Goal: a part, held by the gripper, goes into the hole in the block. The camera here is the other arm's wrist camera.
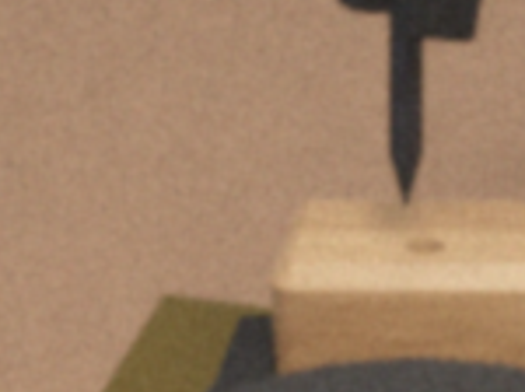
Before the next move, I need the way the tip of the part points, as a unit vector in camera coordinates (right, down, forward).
[0.00, 0.98, 0.22]

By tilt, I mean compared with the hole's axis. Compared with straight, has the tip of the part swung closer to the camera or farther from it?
closer

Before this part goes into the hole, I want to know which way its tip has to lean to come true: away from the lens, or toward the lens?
Away from the lens

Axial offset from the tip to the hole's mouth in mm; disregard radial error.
5 mm

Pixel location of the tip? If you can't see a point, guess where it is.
(406, 205)

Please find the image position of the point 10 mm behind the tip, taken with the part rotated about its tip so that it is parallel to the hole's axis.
(405, 125)

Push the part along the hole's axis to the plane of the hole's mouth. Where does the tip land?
(406, 243)

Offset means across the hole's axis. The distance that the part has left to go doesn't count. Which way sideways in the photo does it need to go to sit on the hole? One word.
right

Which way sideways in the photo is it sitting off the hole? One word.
left

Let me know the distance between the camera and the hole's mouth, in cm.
12.8 cm

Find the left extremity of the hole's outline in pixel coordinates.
(404, 246)
